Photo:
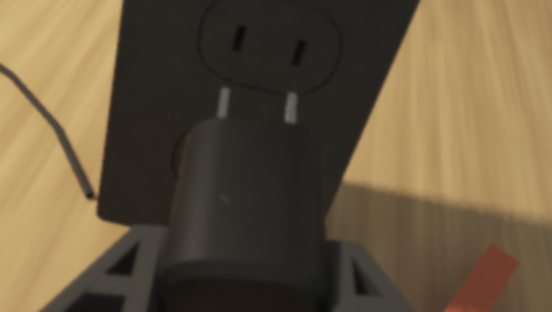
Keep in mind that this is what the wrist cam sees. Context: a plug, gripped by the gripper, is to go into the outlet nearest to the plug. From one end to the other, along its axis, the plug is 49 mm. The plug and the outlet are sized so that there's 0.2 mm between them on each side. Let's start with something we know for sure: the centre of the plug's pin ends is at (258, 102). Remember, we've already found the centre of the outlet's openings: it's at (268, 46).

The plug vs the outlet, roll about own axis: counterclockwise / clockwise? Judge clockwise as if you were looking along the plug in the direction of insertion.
counterclockwise
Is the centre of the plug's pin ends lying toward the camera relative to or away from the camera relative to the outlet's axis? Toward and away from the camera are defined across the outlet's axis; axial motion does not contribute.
away
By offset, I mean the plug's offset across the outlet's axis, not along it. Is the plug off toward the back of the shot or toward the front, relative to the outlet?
Toward the back
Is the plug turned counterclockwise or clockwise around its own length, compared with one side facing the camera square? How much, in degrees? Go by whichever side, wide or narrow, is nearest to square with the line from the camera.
counterclockwise, 1°
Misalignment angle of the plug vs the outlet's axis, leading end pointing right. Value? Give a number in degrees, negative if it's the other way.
-3
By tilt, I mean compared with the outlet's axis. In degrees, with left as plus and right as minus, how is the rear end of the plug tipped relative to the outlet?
-3°
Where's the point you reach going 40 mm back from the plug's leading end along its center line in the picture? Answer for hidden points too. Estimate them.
(243, 277)
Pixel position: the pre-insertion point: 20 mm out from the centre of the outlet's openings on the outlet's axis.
(259, 108)
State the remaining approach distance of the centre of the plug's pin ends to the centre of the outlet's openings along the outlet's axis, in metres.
0.014 m
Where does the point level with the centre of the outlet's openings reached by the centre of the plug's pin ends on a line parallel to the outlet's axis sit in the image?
(264, 60)
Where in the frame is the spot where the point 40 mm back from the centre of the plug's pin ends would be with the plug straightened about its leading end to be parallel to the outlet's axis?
(231, 274)
